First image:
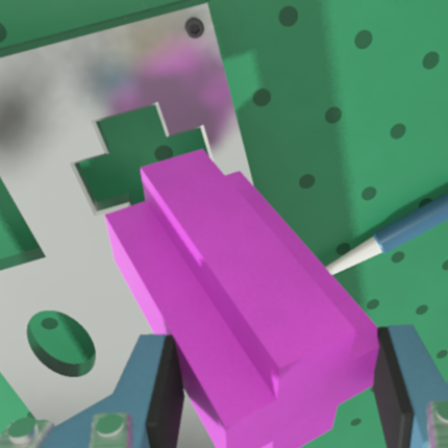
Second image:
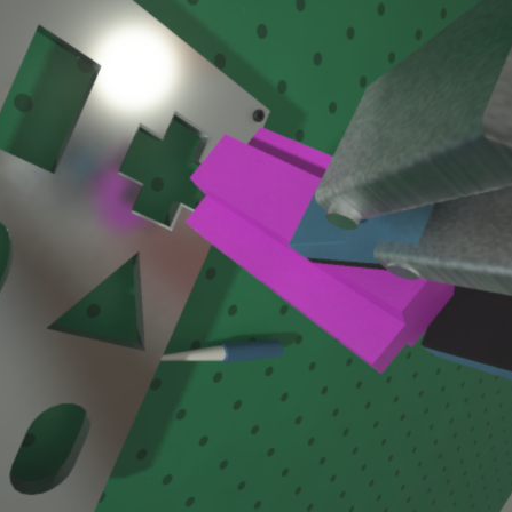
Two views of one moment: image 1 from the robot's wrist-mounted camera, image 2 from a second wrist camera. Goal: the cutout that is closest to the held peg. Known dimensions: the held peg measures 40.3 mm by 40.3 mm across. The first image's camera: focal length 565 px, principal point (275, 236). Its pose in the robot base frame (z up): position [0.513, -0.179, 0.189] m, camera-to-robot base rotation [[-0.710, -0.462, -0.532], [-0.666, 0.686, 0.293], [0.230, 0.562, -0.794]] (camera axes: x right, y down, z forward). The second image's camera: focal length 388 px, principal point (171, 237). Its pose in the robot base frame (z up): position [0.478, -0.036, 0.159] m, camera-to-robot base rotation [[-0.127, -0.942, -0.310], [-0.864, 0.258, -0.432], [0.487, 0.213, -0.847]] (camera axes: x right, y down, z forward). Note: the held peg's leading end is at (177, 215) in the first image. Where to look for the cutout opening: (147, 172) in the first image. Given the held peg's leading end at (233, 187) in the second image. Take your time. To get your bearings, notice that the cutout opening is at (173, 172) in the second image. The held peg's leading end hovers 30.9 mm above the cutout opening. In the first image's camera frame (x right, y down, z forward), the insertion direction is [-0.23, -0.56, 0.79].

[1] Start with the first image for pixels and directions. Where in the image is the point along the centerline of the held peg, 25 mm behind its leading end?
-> (217, 271)
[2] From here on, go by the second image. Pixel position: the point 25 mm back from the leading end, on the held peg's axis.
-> (288, 220)
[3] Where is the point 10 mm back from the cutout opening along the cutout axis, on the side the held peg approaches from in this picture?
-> (186, 174)
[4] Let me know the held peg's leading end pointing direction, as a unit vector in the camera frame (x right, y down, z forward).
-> [-0.58, -0.49, 0.65]
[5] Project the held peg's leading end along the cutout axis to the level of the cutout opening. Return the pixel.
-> (187, 179)
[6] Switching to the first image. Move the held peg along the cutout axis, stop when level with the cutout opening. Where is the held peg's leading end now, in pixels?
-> (169, 165)
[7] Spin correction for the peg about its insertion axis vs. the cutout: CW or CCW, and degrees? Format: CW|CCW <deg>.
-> CCW 10.1
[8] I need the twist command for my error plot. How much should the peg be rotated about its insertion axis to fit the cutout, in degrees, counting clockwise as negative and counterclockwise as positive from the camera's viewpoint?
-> 10.1°
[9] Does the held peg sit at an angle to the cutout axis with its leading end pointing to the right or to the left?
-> left
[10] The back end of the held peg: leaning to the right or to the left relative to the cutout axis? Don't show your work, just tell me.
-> right
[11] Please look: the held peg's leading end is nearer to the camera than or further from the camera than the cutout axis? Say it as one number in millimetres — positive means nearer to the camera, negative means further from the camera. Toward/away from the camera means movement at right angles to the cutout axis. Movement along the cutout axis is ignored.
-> 1.7
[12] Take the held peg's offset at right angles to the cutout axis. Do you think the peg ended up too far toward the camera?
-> Yes
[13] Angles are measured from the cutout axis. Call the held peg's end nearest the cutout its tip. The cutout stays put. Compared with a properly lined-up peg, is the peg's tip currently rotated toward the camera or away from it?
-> The tip is rotated 9.5° toward the camera.
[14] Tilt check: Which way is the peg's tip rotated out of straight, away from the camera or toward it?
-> The tip is rotated 9.5° toward the camera.
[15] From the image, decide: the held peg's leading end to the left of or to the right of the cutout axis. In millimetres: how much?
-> 7.2 mm right
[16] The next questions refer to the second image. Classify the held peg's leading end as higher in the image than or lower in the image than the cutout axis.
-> lower
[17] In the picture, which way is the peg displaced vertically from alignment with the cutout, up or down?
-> Down
